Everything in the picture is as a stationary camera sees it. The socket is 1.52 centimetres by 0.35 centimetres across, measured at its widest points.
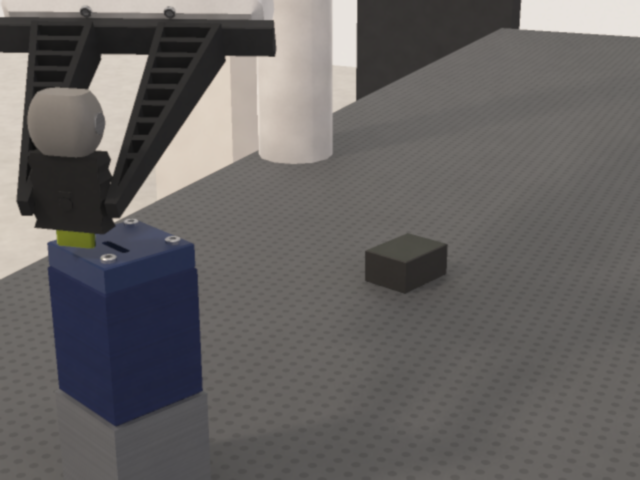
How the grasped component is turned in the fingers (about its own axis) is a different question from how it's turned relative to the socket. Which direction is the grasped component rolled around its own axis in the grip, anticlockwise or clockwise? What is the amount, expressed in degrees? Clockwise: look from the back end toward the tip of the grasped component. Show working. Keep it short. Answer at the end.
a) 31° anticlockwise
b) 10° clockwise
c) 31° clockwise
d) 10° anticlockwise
Across its tip, its midline runs from (59, 244) to (94, 247)
Square in the fingers, that would run from (57, 245) to (95, 246)
So it's rolled about 10° clockwise
Final answer: b

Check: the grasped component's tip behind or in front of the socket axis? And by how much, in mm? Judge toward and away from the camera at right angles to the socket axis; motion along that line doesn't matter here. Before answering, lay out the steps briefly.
Tip at (76, 245), socket at (115, 246)
Gap along the axis ≈ 4.7 mm
Pushed straight in, it lands at (77, 258)
Its miss has a component of 8.6 px toward the viewer
Scale that way ≈ 0.97 px/mm
Offset = 8.6 / 0.97 = 8.9 mm
Final answer: in front, 8.9 mm

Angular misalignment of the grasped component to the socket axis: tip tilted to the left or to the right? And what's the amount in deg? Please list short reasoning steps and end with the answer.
Tip at (76, 245)
50 mm back along its center line: (64, 103)
If it were straight, that would be at (64, 103)
The difference has a component of 0.3 px to the right
At about 3.12 px/mm, that's 0.3 / 3.12 = 0.1 mm
Its back end leans asin(0.1 / 50) = 0° that way
Final answer: 0°

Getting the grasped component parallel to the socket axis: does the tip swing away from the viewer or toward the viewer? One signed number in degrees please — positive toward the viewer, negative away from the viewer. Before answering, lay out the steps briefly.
If it were straight, the grasped component would be seen about 70° from end-on
It's seen about 71° from end-on
Its back end leans 71 - 70 = 1° away from the viewer, so its tip points toward the viewer
Final answer: -1

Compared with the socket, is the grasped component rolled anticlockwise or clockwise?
anticlockwise

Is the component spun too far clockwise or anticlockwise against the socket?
anticlockwise

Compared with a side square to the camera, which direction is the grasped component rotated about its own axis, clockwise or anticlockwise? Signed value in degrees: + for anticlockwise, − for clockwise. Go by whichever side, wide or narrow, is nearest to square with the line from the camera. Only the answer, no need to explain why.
-29

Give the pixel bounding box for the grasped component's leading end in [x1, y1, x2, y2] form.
[57, 242, 96, 248]

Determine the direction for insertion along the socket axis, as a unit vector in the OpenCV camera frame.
[0.00, 0.94, 0.34]

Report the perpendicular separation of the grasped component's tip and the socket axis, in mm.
16.0 mm
